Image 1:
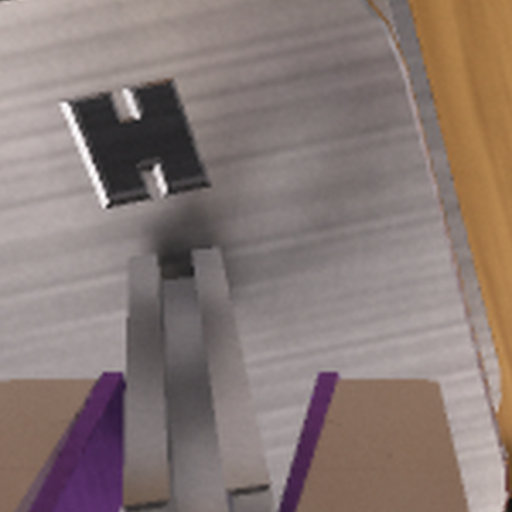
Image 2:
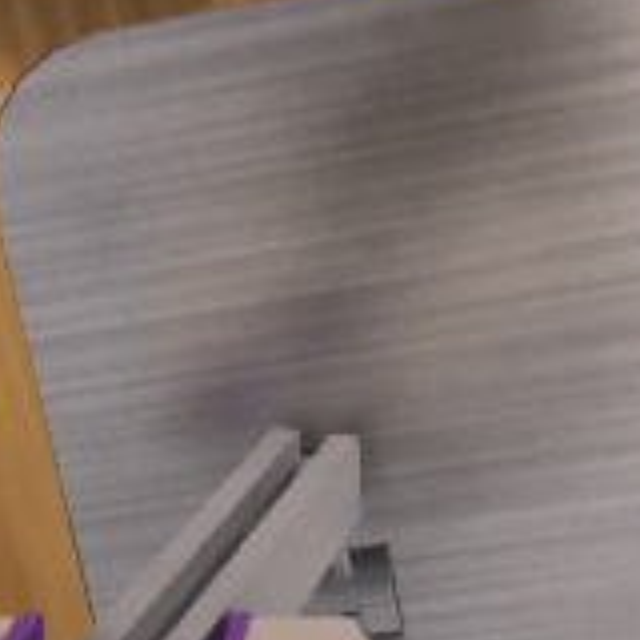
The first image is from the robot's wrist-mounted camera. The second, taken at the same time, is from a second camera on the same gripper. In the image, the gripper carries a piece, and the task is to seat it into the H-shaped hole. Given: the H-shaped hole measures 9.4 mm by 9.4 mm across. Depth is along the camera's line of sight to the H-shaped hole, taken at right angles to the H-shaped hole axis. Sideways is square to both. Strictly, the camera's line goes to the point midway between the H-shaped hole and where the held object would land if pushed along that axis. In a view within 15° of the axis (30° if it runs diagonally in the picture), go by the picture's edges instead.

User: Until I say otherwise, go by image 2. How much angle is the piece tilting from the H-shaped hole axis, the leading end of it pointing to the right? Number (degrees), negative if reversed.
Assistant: 8

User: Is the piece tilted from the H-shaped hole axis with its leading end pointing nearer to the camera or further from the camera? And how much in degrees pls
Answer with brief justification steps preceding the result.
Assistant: Leading end at [318, 471]
20 mm back along its center line: [238, 574]
If it were straight, that would be at [286, 544]
The difference has a component of 47.4 px further from the camera
At about 11.62 px/mm, that's 47.4 / 11.62 = 4.1 mm
Its back end leans asin(4.1 / 20) = 12° that way, so its leading end points nearer to the camera
Final answer: Nearer, 12°

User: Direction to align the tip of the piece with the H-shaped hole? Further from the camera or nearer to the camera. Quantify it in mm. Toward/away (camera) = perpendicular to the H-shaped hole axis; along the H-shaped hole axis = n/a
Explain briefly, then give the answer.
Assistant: Image 2: leading end at [318, 471], H-shaped hole at [345, 599]
Image 1: leading end at [181, 293], H-shaped hole at [137, 144]
Let g be the gap along the axis, d the offset away from image 2's camera, and s the offset to the right in image 2
s ≈ -6.4 mm
In image 2 it looks -10.5 mm out along the axis: 0.38 g + 0.92 d + 0.05 s = -10.5
In image 1 it looks 10.2 mm out along the axis: 0.39 g - 0.88 d + 0.26 s = 10.2
Solving: g = 2.8 mm, d = -12.2 mm
Final answer: Further, 12.2 mm

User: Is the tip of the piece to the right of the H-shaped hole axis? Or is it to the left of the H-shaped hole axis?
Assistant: Left

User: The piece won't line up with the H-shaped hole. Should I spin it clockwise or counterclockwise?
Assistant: Spin it 10° counterclockwise.

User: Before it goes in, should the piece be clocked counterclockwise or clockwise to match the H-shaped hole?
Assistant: counterclockwise
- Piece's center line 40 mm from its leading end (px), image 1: [198, 458]
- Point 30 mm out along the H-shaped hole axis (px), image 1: [59, 287]
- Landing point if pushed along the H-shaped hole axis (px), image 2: [322, 463]
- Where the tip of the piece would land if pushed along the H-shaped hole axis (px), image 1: [186, 280]

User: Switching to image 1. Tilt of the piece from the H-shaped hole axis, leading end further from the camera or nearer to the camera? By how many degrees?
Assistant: Further, 13°

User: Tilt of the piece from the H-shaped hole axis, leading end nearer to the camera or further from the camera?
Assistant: Further
